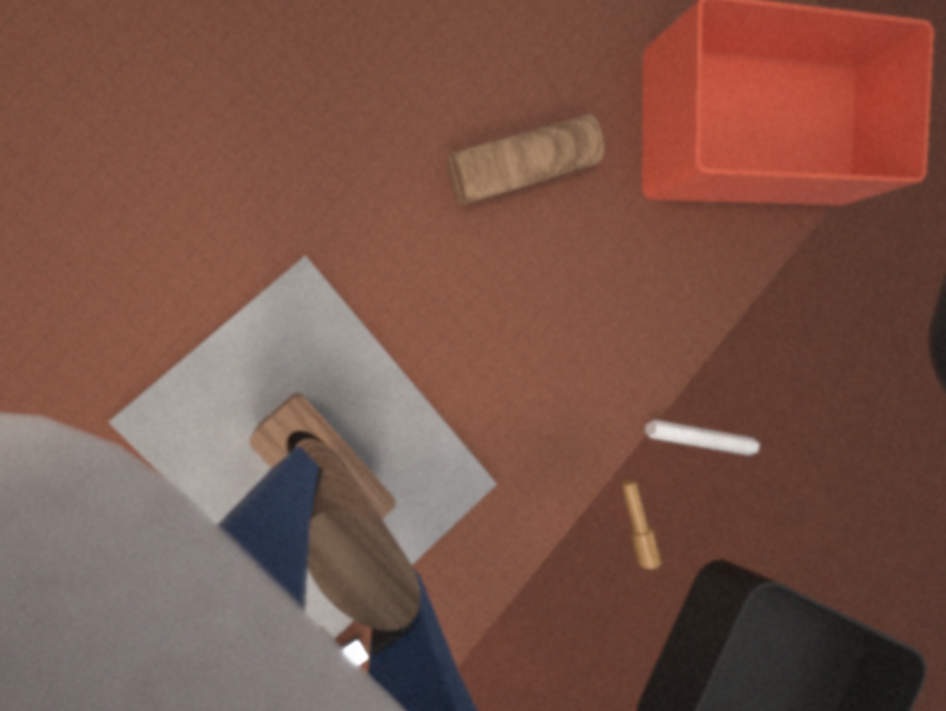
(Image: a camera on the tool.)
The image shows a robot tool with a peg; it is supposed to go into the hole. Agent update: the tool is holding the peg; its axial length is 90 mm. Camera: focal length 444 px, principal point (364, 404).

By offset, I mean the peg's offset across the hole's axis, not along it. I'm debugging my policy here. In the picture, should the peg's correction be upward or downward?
Downward
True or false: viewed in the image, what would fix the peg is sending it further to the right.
False
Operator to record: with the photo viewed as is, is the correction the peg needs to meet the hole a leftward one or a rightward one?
Leftward
